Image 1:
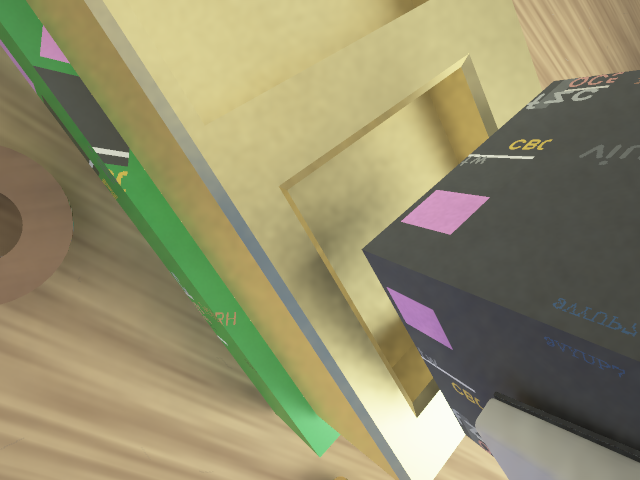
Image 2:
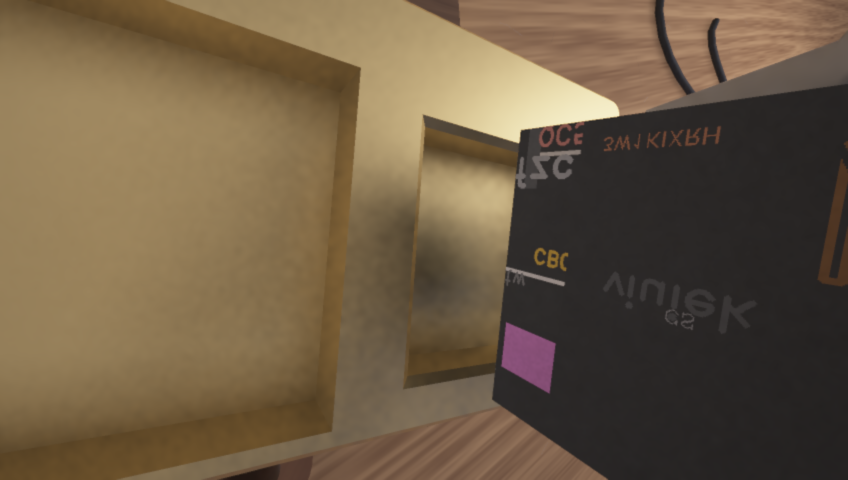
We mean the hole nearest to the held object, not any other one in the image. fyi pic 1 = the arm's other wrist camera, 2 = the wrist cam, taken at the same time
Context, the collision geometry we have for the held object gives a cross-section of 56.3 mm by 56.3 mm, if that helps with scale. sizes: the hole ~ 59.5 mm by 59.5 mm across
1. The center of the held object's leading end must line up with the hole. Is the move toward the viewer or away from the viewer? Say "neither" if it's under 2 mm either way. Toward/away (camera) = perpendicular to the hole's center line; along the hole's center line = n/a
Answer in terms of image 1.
Toward

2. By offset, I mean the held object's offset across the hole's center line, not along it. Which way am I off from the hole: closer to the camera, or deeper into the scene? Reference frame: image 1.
Deeper into the scene.

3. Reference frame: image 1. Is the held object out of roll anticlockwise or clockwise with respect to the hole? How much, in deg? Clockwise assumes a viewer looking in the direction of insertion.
Anticlockwise, 4 degrees

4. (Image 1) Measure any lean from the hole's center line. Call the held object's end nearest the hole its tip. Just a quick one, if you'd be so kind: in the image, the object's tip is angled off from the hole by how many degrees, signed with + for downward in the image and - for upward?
-10°
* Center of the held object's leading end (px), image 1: (506, 265)
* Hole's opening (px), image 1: (443, 229)
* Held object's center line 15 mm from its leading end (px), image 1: (577, 287)
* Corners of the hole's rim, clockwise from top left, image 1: (291, 189), (467, 64), (541, 254), (418, 406)
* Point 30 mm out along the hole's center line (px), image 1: (576, 233)
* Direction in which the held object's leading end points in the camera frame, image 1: [-0.48, -0.18, 0.86]
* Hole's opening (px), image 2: (512, 255)
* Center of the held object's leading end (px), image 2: (576, 263)
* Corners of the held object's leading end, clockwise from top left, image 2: (519, 129), (637, 166), (612, 346), (491, 399)
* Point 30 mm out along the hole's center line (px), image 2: (622, 264)
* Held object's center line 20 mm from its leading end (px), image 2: (667, 281)
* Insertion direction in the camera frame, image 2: [-0.51, 0.00, 0.86]
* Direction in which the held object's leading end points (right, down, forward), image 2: [-0.60, -0.12, 0.79]
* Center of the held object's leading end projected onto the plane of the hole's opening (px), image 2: (534, 259)
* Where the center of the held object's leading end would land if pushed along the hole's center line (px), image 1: (455, 259)

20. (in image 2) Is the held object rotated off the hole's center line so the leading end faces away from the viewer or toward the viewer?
Toward

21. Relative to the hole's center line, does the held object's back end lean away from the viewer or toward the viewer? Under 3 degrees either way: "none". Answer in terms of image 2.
Away
